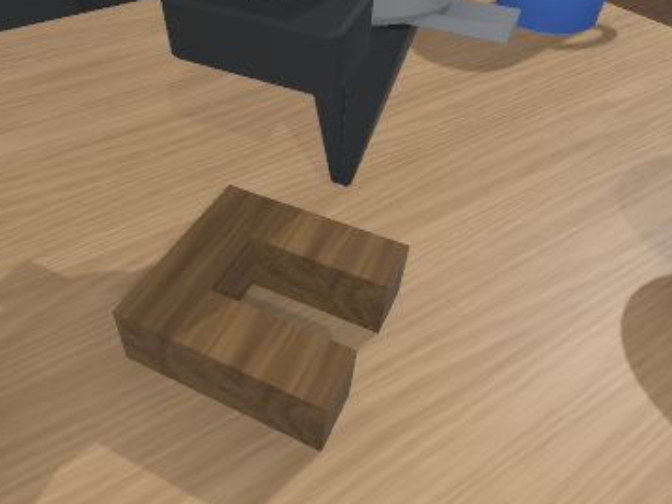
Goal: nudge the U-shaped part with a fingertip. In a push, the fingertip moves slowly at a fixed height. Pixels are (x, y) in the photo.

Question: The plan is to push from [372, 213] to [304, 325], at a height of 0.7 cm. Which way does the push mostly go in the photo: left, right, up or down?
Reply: down

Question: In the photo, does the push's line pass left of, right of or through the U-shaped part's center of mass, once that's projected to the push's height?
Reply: Right of it

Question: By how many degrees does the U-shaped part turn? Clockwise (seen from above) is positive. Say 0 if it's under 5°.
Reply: 19
